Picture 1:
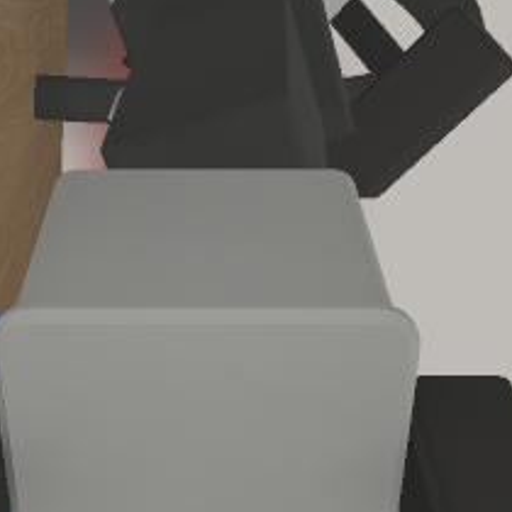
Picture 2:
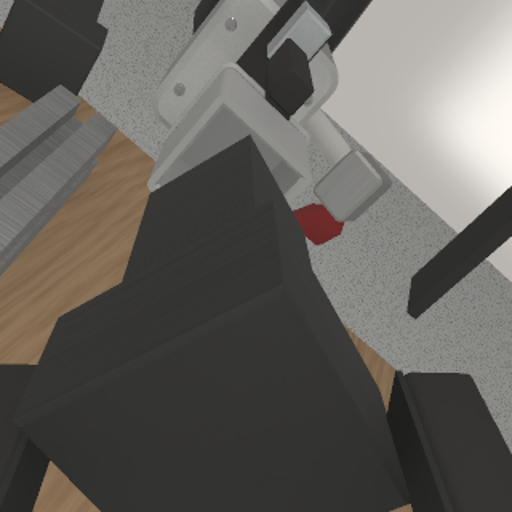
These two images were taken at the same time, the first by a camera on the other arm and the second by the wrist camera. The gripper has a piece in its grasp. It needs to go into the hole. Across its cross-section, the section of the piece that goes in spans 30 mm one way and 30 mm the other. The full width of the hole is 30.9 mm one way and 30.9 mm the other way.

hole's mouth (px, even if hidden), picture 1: (204, 301)
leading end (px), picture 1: (222, 213)
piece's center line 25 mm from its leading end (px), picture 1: (228, 152)
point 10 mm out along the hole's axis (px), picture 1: (204, 265)
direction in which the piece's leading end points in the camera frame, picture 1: [-0.06, 0.54, -0.84]
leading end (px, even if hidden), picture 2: (228, 211)
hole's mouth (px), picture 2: (228, 182)
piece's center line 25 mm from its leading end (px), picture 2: (227, 250)
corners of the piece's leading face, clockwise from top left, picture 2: (156, 193), (248, 139), (298, 229), (211, 275)
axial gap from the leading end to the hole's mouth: 28.3 mm
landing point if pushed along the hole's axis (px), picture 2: (233, 174)
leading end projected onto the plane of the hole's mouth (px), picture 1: (225, 304)
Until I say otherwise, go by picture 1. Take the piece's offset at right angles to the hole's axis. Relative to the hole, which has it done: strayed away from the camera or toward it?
away
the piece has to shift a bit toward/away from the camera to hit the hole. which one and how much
toward, 0.6 mm
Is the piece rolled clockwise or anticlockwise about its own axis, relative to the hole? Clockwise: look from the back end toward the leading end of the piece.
clockwise
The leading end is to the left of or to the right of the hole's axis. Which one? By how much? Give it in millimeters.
2.8 mm right
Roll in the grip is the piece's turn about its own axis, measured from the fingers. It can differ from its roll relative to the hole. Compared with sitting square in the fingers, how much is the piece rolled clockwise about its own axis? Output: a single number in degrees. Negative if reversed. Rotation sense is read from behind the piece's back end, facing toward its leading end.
-31
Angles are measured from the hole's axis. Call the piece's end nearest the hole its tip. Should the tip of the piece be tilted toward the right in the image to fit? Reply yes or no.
yes
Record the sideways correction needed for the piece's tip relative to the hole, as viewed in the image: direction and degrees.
Right, 3°
